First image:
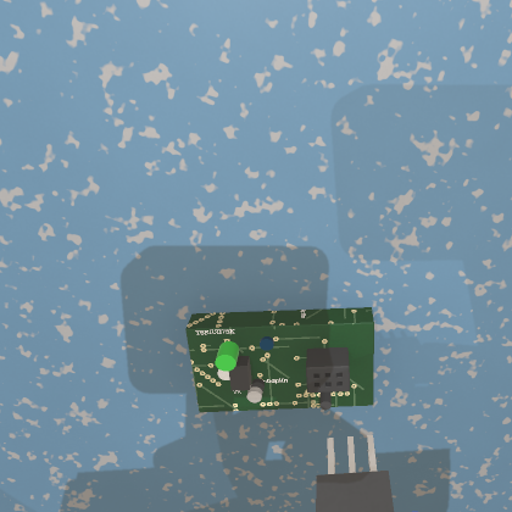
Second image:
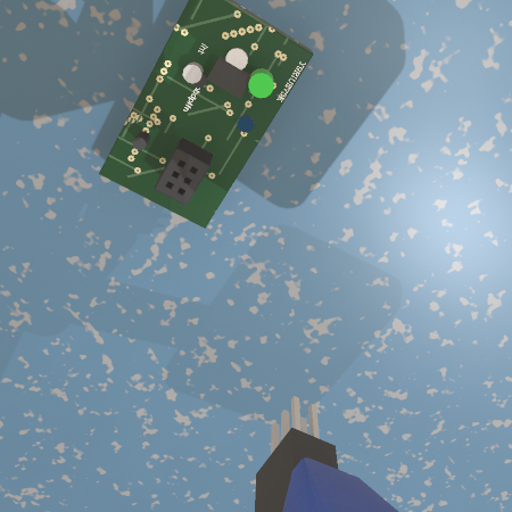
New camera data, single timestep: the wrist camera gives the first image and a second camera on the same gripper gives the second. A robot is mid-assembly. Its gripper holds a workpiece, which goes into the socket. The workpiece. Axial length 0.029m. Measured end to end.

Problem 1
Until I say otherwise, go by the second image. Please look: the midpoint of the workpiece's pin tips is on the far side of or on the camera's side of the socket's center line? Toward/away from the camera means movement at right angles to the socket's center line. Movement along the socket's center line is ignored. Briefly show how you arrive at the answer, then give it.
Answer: The second image: tip at [293, 416], socket at [181, 178]
The first image: tip at [350, 446], socket at [328, 380]
Let g be the gap along the axis, d the offset away from the second image's camera, and s the offset to the right in the second image
s ≈ 30.5 mm
In the second image it looks 31.3 mm out along the axis: 0.4 g + 0.88 d - 0.25 s = 31.3
In the first image it looks 11.2 mm out along the axis: 0.65 g - 0.3 d - 0.69 s = 11.2
Solving: g = 57.9 mm, d = 17.9 mm
So: far side
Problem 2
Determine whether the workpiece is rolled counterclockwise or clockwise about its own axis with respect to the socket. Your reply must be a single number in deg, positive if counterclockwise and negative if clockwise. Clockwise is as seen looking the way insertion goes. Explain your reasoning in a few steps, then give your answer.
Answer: Across its tip, its midline runs from [282, 411] to [304, 420]
Matched to the socket, that would run from [282, 411] to [304, 421]
So it's rolled about 2° counterclockwise
So: +2
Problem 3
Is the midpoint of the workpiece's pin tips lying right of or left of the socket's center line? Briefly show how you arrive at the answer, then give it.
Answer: Tip at [293, 416], socket at [181, 178]
Gap along the axis ≈ 57.7 mm
Pushed straight in, it lands at [284, 251]
Its miss has a component of 112.4 px right
Scale that way ≈ 3.68 px/mm
Offset = 112.4 / 3.68 = 30.5 mm
So: right
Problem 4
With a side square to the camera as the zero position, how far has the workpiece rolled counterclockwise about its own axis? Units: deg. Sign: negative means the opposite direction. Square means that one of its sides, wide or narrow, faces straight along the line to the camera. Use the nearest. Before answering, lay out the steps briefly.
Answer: Across its tip, its midline runs from [282, 411] to [304, 420]
Square to the camera, that would run from [280, 416] to [306, 415]
So it's rolled about 32° clockwise
So: -32
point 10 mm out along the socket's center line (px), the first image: [328, 404]
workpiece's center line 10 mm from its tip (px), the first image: [353, 497]
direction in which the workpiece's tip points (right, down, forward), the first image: [-0.04, -0.39, 0.92]
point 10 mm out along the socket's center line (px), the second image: [174, 193]
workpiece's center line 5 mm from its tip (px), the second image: [294, 439]
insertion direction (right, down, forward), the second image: [-0.03, -0.37, 0.93]
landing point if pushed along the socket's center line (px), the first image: [341, 281]
